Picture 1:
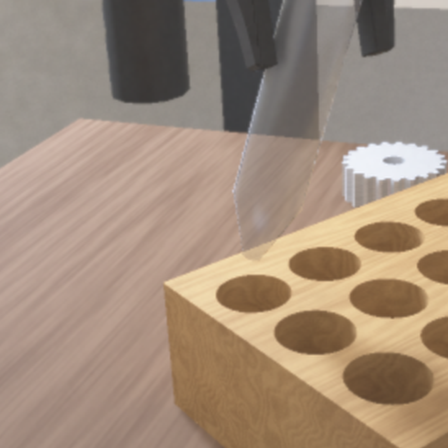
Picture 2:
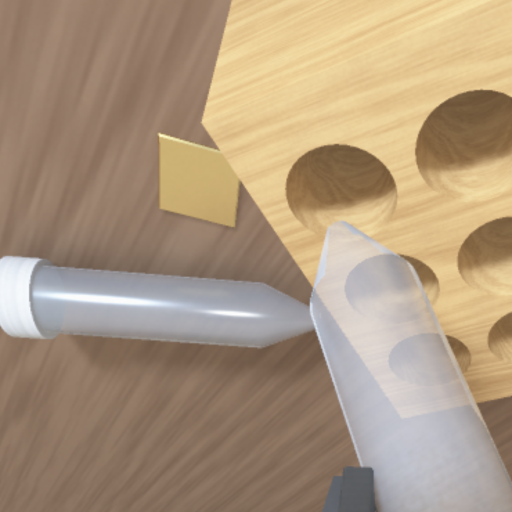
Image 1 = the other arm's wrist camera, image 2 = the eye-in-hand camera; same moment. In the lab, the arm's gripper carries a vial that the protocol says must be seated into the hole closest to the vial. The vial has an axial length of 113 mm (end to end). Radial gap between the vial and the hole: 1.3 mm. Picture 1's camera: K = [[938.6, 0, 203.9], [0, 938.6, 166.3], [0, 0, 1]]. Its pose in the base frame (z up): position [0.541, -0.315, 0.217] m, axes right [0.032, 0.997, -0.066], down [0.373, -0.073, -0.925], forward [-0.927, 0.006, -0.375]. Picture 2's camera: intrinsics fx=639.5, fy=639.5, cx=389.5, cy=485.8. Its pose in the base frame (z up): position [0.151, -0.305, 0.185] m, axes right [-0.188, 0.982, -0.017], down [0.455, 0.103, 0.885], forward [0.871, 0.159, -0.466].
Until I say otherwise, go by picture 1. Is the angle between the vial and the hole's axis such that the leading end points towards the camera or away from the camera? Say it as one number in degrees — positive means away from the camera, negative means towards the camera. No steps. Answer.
-5
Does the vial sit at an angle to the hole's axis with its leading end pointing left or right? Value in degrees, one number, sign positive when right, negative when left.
-17
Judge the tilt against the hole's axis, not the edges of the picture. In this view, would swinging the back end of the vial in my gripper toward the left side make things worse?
No
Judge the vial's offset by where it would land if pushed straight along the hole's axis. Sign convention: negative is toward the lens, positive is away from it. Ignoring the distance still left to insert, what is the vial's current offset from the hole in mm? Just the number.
1.1
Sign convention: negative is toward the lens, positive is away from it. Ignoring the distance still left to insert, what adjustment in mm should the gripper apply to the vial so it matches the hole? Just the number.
-1.1
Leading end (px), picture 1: x=251, y=257
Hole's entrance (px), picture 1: x=253, y=292
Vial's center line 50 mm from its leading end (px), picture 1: x=289, y=120
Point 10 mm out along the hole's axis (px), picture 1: x=252, y=267
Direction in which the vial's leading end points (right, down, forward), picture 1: [-0.23, 0.93, 0.29]
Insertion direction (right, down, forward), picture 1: [0.07, 0.92, 0.37]
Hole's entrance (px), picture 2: x=341, y=196
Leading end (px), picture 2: x=339, y=232
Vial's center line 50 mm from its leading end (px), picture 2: x=406, y=403
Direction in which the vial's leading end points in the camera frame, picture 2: [-0.29, -0.84, 0.46]
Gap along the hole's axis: 13.5 mm
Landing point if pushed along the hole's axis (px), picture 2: x=342, y=192
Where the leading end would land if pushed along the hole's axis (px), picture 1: x=253, y=291
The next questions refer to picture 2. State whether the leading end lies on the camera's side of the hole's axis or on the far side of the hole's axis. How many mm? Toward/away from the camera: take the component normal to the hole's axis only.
Camera's side, 1.1 mm
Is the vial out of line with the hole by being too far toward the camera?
Yes
